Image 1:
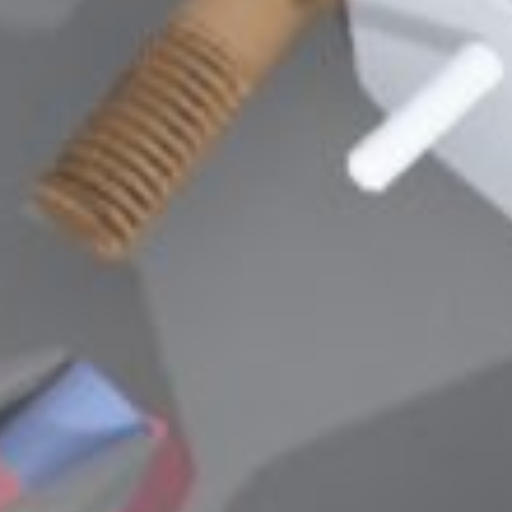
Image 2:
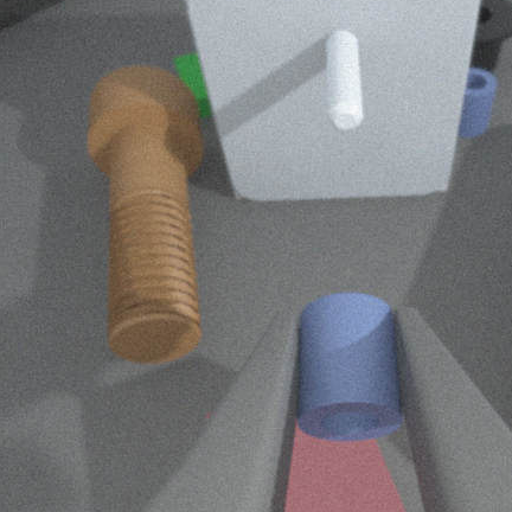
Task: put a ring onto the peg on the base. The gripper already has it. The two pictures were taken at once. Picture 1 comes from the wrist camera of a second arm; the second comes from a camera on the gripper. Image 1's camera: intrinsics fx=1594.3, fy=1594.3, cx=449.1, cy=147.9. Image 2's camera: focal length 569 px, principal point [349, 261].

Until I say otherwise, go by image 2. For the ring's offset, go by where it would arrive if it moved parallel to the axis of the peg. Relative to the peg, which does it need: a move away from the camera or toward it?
toward
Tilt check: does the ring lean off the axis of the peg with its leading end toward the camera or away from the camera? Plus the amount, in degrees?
1° toward
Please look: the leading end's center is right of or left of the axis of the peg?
Left
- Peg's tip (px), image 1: [358, 177]
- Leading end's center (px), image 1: [117, 395]
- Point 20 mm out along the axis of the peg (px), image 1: [256, 273]
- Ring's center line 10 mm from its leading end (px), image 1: [60, 448]
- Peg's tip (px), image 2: [345, 121]
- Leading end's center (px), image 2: [346, 317]
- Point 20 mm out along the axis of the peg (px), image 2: [349, 194]
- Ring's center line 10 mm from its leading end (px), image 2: [348, 378]
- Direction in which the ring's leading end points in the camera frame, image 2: [-0.03, -0.80, 0.60]
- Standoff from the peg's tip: 44.5 mm
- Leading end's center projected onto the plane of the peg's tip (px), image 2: [339, 125]
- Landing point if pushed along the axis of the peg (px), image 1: [353, 175]
